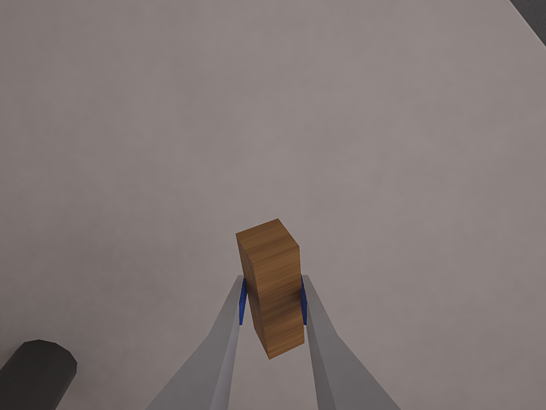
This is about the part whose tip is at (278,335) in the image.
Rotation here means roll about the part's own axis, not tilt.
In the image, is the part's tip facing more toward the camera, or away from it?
Away
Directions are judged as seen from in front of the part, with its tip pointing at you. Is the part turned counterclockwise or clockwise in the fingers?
Clockwise
